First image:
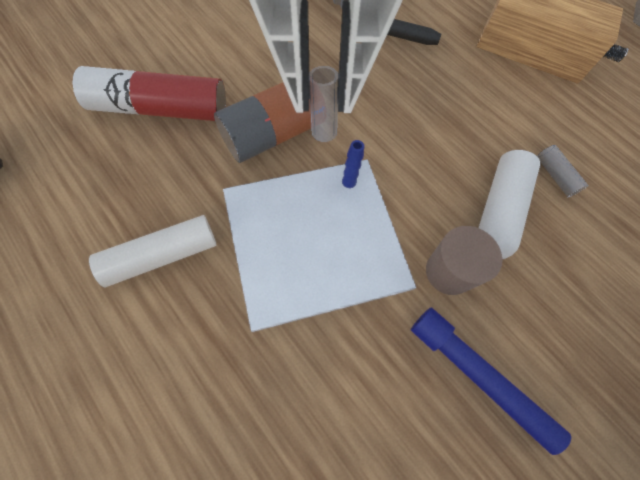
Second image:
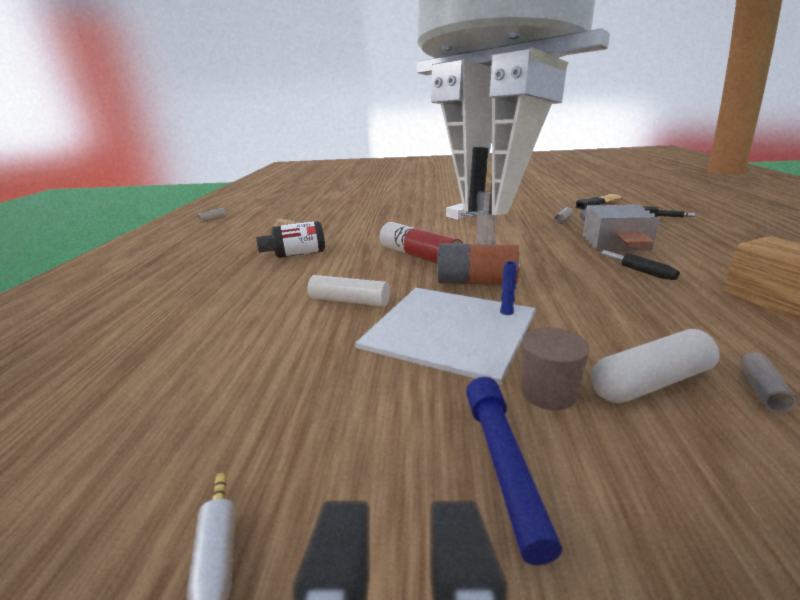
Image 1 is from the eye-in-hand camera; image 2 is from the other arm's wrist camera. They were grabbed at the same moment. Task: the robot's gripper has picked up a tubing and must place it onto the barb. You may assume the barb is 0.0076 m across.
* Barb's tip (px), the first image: (357, 145)
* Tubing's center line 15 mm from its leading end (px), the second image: (487, 214)
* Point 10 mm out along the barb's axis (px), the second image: (511, 244)
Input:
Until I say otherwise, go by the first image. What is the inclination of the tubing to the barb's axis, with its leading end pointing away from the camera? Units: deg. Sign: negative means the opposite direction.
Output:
-4.7
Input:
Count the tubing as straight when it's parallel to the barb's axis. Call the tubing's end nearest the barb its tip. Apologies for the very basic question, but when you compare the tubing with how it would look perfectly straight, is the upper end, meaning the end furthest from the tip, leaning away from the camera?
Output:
Yes
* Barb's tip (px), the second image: (510, 263)
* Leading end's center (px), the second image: (486, 243)
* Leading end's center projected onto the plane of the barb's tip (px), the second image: (485, 257)
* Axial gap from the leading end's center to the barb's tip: 8 mm
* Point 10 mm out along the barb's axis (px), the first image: (361, 130)
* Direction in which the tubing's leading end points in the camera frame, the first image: [0.02, 0.47, 0.88]
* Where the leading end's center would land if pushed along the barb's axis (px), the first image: (323, 145)
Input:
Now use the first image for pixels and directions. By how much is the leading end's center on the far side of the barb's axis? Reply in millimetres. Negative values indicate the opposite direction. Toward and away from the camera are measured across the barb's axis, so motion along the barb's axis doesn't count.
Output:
-3
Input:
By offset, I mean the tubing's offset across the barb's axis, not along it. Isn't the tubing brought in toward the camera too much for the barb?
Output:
Yes
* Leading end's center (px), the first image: (324, 132)
